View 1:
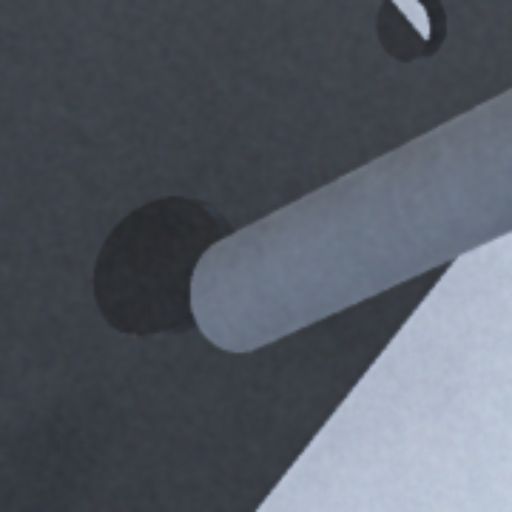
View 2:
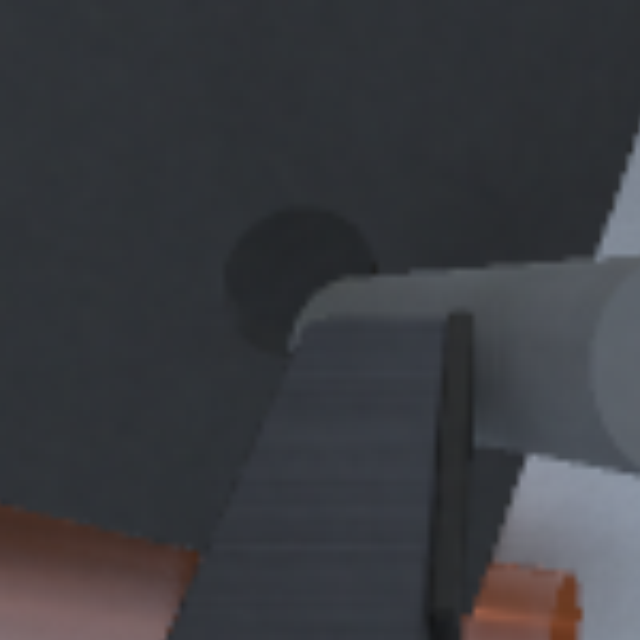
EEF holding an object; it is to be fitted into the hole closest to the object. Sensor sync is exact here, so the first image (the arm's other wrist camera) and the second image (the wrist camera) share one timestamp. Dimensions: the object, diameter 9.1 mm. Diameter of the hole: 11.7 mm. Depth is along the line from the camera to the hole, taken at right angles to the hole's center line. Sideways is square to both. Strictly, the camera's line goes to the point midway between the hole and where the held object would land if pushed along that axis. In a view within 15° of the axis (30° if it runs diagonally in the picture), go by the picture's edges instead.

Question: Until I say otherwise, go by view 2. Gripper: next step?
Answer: Swing the object's tail end 10° left and 25° away from the camera, pivoting on its tip. Move the object 3.6 mm left. Then slide it straight in.
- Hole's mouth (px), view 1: (168, 266)
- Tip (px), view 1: (240, 292)
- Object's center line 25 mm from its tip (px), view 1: (463, 183)
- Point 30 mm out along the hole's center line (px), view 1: (293, 292)
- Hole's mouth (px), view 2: (300, 282)
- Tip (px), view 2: (354, 347)
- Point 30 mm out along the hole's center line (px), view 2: (312, 509)
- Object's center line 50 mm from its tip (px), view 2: (542, 357)
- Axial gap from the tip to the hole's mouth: 9.8 mm
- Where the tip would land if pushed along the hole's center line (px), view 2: (348, 282)
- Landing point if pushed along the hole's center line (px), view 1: (204, 284)
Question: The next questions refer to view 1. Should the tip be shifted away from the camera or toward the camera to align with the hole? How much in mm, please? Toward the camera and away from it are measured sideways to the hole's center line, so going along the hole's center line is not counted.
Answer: Toward, 3.5 mm
